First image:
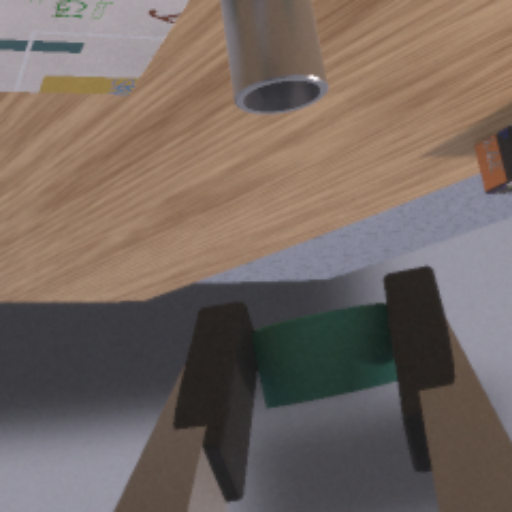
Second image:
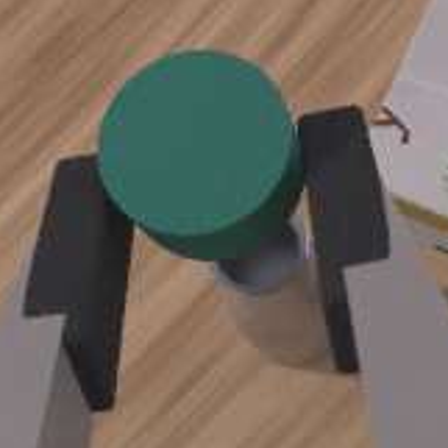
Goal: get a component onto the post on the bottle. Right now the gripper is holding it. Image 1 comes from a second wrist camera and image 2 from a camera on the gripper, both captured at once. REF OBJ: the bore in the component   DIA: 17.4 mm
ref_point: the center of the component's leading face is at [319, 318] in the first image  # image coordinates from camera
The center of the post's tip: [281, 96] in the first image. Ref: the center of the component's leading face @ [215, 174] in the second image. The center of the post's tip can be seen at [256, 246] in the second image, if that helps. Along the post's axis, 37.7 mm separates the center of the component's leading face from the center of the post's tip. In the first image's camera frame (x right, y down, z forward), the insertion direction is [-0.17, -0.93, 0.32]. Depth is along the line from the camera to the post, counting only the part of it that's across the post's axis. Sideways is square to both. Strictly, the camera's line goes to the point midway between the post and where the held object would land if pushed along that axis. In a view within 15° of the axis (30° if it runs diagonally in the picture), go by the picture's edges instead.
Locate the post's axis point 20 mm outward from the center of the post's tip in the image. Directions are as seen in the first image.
[301, 210]

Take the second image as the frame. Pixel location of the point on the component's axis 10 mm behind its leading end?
[196, 145]

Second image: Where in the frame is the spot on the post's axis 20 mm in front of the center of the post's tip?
[236, 211]

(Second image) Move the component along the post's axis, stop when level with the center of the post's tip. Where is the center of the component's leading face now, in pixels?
[256, 248]

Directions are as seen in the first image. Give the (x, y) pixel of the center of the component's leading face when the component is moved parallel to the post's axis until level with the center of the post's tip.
[281, 96]

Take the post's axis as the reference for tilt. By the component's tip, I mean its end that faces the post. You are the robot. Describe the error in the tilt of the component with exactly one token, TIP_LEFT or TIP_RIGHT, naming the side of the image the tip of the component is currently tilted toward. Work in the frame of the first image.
TIP_LEFT

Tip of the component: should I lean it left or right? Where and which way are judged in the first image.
Right.

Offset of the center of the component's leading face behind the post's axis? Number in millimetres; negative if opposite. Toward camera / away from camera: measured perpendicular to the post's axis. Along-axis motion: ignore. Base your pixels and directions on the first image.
-0.4
